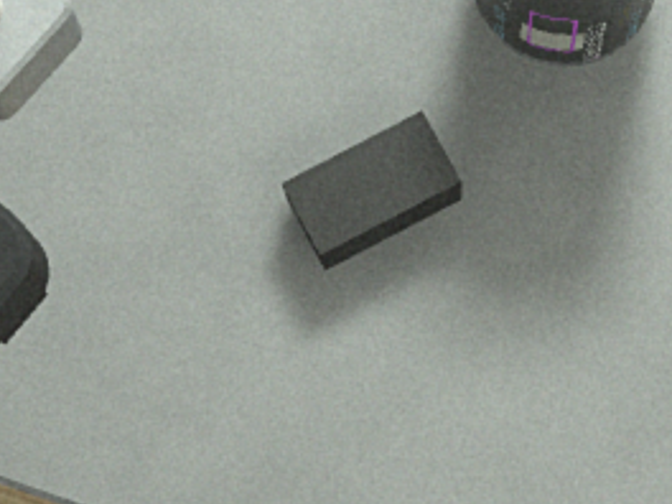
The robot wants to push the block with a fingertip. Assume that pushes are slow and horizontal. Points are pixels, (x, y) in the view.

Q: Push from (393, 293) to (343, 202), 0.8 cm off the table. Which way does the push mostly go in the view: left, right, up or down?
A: up

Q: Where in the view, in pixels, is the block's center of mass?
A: (373, 191)

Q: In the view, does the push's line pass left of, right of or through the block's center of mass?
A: Left of it

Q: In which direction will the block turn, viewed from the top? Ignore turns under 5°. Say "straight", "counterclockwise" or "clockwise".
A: clockwise
